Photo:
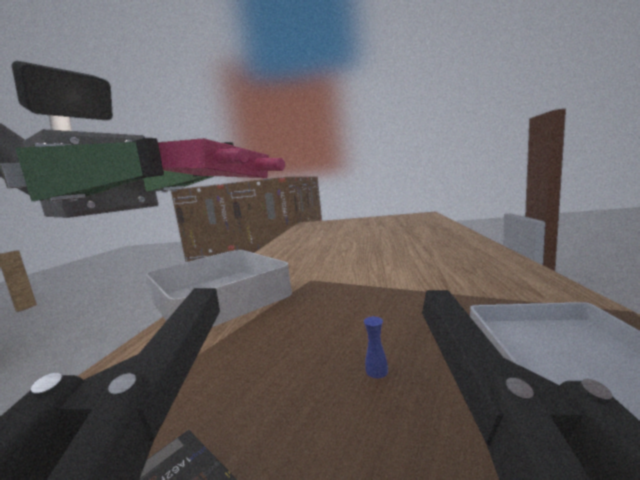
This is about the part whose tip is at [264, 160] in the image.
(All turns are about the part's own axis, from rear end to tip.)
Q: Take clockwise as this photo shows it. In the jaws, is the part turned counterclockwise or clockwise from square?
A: Clockwise
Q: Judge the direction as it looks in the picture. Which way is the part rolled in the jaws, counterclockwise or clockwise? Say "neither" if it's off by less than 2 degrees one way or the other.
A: Clockwise
